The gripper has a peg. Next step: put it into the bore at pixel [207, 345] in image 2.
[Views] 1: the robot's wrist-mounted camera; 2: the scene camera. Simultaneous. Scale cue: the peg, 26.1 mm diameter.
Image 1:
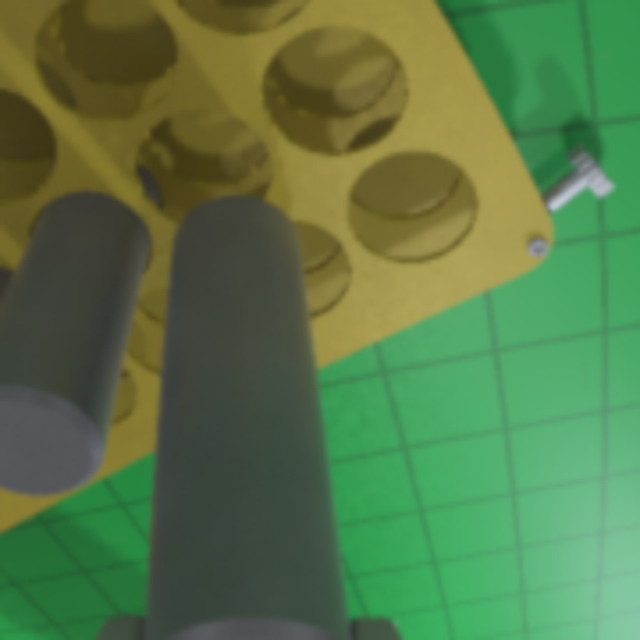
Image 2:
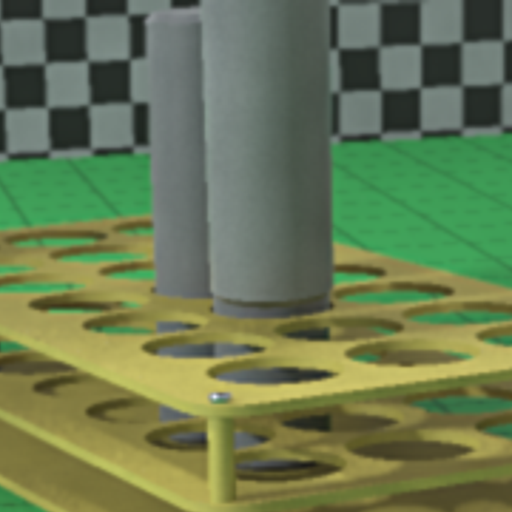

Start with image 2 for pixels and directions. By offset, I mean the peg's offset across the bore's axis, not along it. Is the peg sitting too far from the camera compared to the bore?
Yes
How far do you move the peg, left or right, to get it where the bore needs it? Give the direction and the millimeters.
14.0 mm left
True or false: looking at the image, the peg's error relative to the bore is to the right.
True
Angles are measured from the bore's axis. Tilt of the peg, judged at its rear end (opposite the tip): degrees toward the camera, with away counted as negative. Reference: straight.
3°
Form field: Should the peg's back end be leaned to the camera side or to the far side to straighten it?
The back end should be leaned 3° to the far side.
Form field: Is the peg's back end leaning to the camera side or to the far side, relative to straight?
The back end leans 3° to the camera side.
